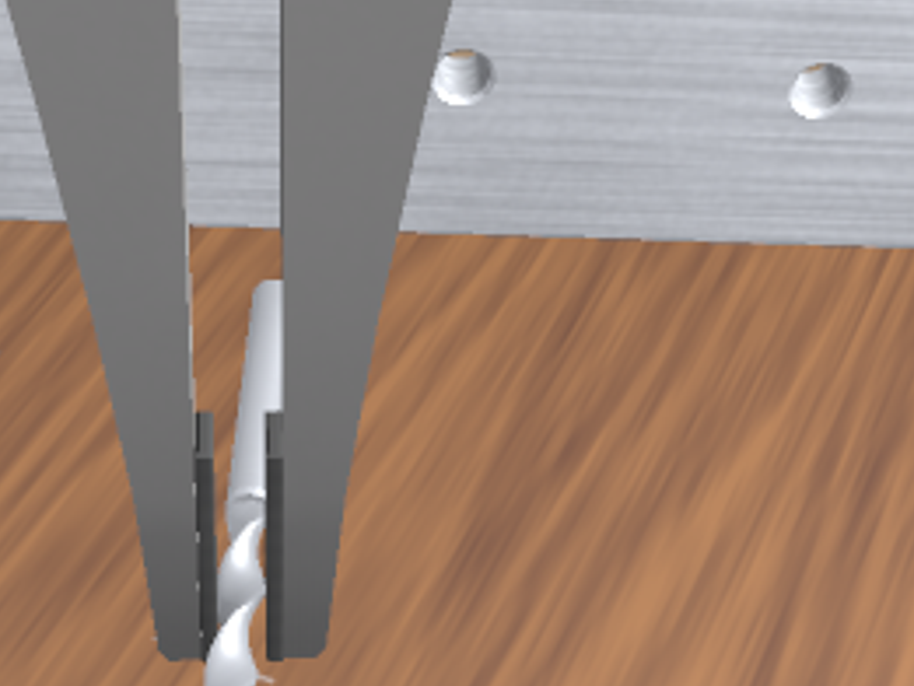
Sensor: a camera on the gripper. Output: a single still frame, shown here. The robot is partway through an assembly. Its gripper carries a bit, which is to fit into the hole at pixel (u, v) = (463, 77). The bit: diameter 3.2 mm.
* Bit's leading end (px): [275, 295]
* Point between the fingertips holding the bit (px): [242, 640]
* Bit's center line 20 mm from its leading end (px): [255, 471]
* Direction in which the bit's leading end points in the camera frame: [0.00, -0.67, 0.75]
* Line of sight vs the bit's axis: 34°
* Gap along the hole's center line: 1.4 mm
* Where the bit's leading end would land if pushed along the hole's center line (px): [275, 283]

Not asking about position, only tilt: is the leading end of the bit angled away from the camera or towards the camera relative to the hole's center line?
Away

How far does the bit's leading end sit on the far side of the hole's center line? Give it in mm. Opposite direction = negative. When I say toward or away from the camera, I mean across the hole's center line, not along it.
16.6

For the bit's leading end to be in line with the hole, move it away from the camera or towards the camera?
Towards

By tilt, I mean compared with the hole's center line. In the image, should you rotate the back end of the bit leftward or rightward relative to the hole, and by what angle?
Rightward, 3°

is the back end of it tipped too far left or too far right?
left
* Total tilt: 4°
